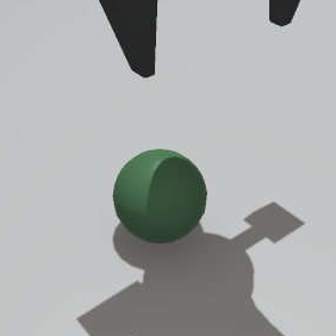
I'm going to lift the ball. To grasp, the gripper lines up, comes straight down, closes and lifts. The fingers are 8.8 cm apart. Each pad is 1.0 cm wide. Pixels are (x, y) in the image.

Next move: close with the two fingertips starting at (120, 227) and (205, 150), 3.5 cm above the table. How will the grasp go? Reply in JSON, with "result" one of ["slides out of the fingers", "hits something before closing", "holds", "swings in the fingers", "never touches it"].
{"result": "holds"}
